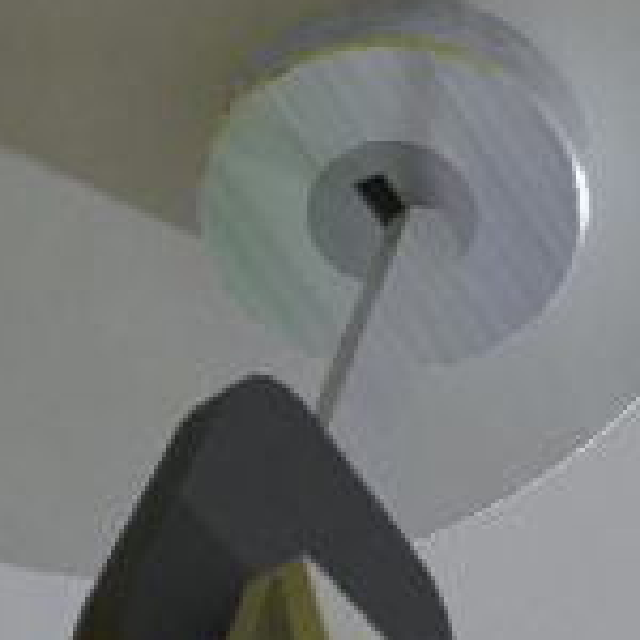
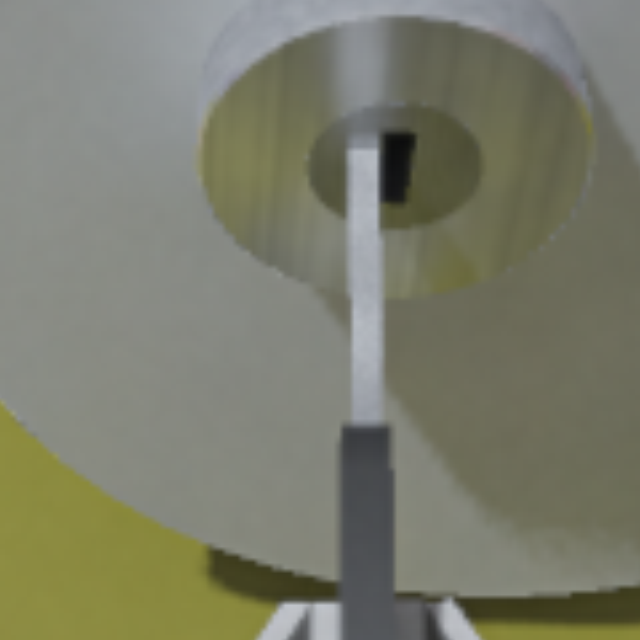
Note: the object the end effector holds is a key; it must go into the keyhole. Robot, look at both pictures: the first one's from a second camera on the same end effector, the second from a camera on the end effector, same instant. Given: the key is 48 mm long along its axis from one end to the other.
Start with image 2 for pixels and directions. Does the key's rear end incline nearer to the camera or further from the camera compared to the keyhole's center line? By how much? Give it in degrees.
further, 7°
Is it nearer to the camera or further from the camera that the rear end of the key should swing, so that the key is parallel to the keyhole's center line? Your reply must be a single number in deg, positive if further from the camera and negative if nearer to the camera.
-7
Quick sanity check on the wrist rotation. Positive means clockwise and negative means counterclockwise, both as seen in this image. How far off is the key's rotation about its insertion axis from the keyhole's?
-6°
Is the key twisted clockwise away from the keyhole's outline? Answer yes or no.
No
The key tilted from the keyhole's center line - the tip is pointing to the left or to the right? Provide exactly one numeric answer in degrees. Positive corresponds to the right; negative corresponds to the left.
1
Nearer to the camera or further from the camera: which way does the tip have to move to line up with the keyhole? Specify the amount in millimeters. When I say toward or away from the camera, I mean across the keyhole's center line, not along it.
further, 3 mm
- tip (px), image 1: [435, 227]
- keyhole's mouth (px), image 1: [392, 215]
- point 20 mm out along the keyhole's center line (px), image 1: [342, 429]
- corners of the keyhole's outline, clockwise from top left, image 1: [353, 184], [382, 170], [431, 245], [402, 258]
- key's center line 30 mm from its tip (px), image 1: [328, 540]
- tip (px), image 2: [364, 146]
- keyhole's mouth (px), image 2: [394, 167]
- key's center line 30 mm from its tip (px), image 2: [367, 526]
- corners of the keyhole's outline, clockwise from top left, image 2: [382, 129], [417, 131], [406, 204], [372, 202]
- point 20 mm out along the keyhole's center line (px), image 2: [403, 382]
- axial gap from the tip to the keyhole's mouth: 0 mm
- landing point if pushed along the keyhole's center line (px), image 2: [364, 143]
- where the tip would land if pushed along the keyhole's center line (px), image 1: [435, 224]
